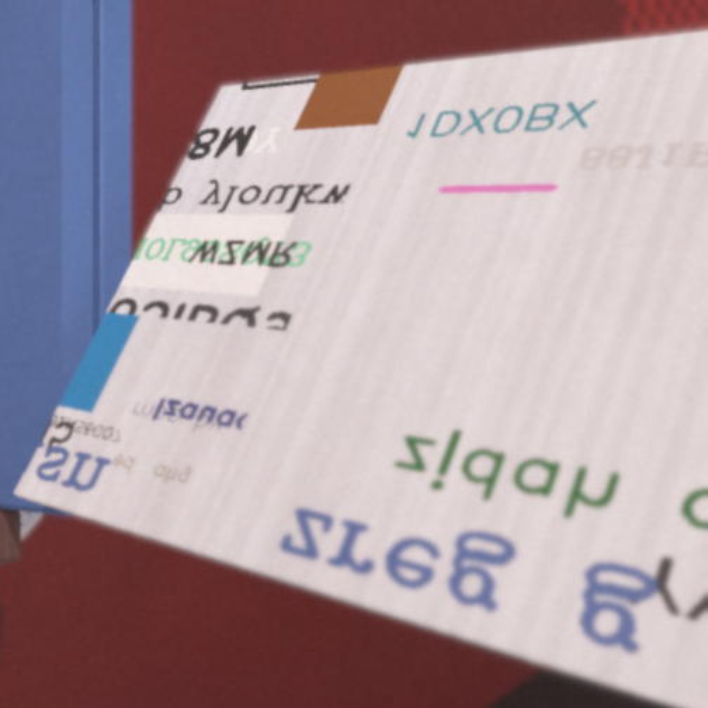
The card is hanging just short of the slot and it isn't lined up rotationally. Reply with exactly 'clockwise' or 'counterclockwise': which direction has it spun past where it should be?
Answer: clockwise
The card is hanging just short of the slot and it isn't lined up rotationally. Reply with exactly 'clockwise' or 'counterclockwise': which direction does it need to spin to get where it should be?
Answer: counterclockwise
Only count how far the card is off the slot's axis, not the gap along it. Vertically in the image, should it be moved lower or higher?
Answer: Higher
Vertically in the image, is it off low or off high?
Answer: Low
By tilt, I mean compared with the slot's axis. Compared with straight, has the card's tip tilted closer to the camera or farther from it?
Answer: Farther from the camera.
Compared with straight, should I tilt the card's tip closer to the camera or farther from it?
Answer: Closer to the camera.
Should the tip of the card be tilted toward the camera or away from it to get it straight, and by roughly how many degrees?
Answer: Toward the camera, 2°
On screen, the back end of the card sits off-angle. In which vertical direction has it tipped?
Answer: Down
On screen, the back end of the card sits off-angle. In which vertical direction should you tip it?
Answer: Up
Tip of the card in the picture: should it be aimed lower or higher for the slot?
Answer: lower
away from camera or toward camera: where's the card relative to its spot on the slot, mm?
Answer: toward camera, 2 mm
